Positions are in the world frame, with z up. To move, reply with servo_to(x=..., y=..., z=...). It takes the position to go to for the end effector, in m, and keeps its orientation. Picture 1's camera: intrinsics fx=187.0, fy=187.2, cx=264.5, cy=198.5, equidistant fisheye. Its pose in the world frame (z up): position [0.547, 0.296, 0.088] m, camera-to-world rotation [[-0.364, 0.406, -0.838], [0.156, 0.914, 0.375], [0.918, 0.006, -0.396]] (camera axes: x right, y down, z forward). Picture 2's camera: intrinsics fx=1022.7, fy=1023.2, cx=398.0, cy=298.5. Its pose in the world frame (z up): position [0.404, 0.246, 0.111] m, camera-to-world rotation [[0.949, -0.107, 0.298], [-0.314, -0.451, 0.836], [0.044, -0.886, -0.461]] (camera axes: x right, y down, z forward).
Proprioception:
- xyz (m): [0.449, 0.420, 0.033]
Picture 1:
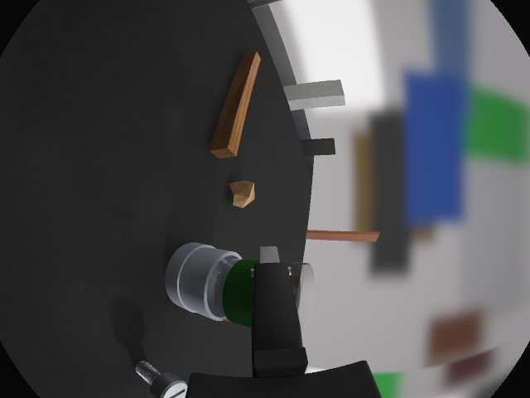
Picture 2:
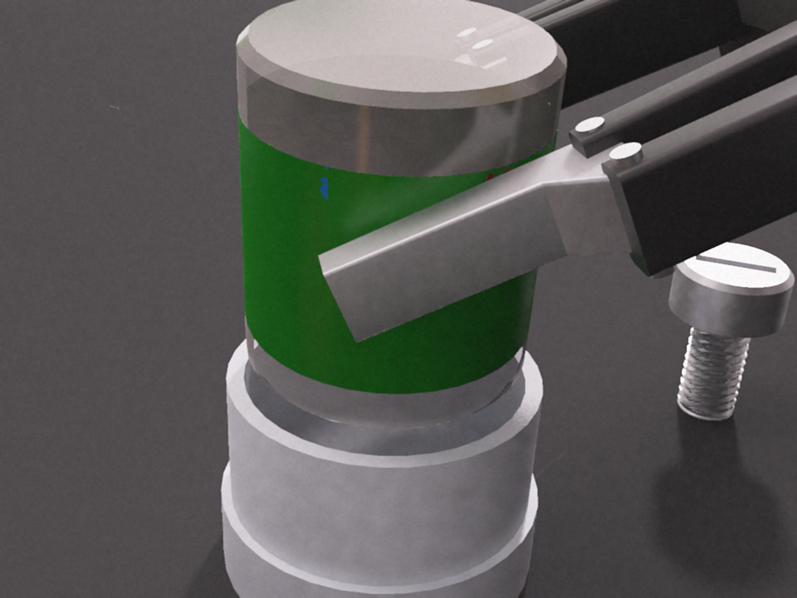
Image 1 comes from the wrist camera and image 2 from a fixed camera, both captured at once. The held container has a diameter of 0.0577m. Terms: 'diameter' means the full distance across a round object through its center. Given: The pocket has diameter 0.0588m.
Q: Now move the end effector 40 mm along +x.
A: servo_to(x=0.489, y=0.420, z=0.033)
